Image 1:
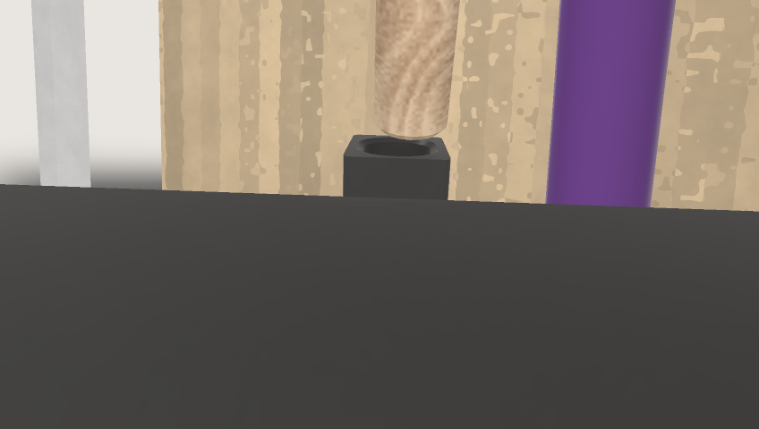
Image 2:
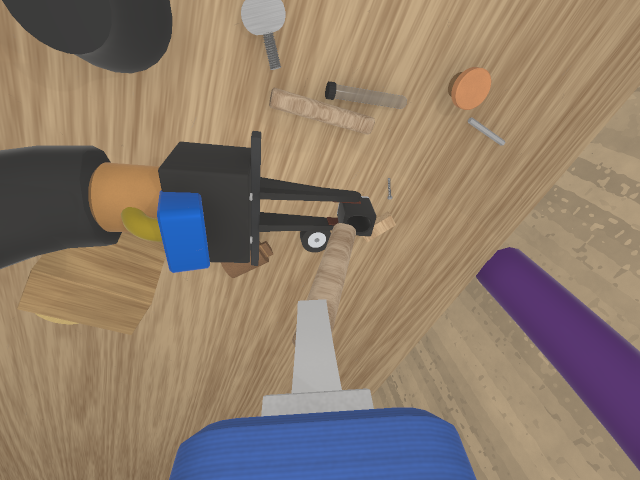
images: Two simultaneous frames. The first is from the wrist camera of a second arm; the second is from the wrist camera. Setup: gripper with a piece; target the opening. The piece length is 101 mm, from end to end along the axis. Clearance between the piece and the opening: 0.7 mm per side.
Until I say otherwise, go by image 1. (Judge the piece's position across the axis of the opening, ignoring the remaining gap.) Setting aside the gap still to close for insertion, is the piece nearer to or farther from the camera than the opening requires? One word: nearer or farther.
nearer

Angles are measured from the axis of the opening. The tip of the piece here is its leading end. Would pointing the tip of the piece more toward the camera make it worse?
No

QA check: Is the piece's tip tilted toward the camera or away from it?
The tip is tilted 16° away from the camera.

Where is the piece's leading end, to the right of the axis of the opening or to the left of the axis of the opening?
right

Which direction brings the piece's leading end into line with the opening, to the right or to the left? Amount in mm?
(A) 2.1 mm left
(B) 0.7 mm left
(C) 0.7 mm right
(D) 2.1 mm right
A

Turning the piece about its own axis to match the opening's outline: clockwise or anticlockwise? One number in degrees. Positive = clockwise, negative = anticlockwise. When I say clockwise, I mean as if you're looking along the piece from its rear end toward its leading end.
0

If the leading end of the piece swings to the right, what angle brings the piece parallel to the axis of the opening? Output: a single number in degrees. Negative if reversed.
1

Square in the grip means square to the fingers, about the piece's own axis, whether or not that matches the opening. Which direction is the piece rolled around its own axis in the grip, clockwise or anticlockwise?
clockwise

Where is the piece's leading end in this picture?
[409, 121]

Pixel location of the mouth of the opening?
[397, 145]

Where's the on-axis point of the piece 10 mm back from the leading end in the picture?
[413, 63]

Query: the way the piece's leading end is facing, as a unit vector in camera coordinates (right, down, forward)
[-0.03, 0.84, 0.55]

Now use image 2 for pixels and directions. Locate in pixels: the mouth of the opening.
[358, 224]

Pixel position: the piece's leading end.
[344, 230]

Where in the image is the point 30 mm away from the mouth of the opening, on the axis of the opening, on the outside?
[366, 249]

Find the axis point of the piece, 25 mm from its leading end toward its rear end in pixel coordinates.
[338, 250]

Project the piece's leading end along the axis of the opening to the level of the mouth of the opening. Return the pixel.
[343, 225]

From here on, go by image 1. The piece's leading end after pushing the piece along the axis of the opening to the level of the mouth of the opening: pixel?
[408, 157]
